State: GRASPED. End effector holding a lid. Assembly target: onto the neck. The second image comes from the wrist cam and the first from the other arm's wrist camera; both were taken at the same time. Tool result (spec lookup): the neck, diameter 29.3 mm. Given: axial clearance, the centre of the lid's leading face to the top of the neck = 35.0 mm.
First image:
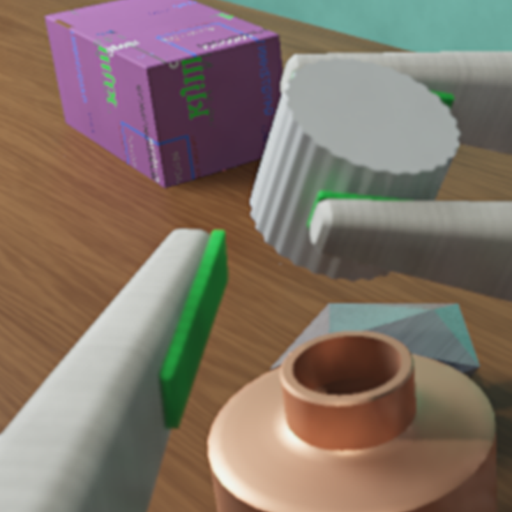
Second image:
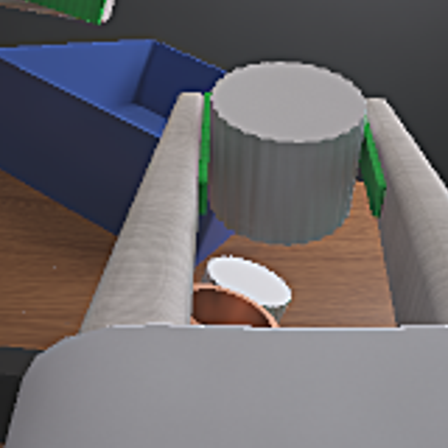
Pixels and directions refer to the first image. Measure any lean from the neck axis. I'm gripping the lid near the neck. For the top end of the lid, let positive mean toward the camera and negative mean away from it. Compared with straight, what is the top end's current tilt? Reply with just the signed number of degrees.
17
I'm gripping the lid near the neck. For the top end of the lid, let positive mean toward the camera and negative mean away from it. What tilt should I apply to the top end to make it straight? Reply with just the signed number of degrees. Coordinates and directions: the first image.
-17
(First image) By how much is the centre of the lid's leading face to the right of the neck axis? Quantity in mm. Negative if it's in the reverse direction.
0.0
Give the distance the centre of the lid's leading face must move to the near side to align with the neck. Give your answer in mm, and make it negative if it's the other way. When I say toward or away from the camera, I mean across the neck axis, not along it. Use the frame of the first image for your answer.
0.0
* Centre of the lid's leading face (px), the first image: x=334, y=220
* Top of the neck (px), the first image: x=347, y=364
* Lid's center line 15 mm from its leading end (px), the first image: x=354, y=164
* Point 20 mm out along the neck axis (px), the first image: x=339, y=284
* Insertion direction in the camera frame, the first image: [0.04, 0.89, 0.45]
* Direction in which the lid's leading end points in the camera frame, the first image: [-0.32, 0.72, 0.62]
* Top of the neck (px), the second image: x=228, y=314
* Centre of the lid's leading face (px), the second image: x=280, y=197
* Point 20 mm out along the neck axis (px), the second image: x=257, y=250
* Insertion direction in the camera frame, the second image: [-0.35, 0.91, 0.21]
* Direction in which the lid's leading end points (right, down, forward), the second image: [-0.02, 0.86, 0.50]
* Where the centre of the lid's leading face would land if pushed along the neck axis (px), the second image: x=228, y=314
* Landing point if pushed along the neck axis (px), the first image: x=347, y=364
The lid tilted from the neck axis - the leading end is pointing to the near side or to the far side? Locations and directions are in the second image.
Far side
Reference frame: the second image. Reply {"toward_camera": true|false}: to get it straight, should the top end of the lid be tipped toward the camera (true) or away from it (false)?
{"toward_camera": false}
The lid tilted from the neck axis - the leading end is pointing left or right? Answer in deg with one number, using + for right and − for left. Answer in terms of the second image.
14
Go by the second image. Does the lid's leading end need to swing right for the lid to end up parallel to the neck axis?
No
